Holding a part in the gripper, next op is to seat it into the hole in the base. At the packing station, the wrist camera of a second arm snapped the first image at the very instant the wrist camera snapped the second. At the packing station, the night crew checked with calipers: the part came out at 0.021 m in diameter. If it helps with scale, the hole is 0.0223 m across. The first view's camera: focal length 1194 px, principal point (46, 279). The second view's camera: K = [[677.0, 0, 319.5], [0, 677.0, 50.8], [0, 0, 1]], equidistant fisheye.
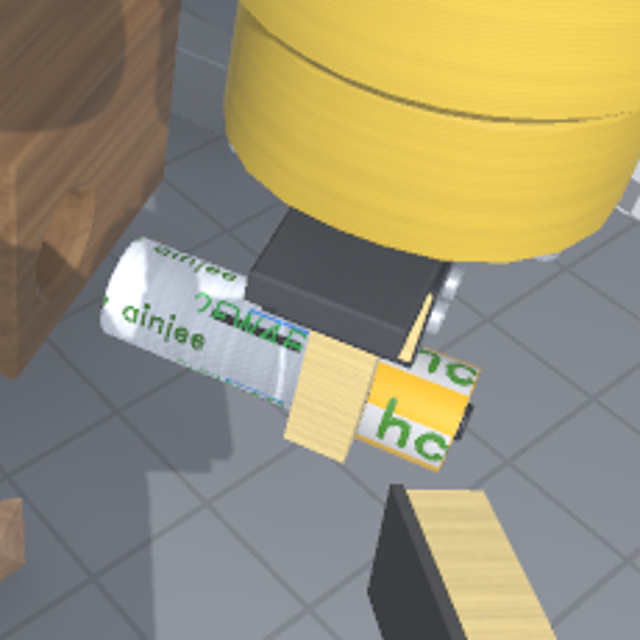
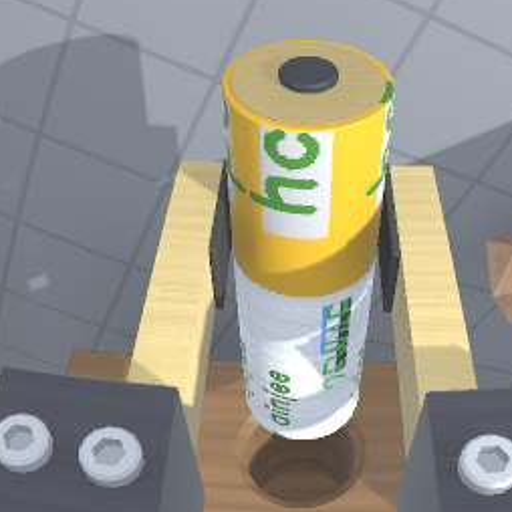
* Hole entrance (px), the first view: (66, 240)
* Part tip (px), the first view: (123, 284)
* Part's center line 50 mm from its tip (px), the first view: (356, 379)
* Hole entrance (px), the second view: (300, 450)
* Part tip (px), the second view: (301, 393)
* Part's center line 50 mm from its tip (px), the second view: (305, 201)
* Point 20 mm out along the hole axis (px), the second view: (298, 401)
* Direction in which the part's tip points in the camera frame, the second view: [-0.03, 0.87, 0.49]
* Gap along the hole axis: 13.5 mm
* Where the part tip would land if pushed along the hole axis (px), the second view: (302, 426)
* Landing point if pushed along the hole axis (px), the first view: (64, 261)

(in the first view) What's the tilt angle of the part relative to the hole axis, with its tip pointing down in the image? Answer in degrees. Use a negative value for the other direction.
-1

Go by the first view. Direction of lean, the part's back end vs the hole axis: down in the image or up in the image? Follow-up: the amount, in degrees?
Down, 1°

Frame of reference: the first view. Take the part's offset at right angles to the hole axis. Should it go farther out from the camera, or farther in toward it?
Farther in toward the camera, 3.9 mm.

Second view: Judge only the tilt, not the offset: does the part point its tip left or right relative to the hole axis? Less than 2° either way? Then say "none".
none

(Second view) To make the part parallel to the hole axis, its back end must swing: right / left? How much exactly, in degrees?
Left, 1°
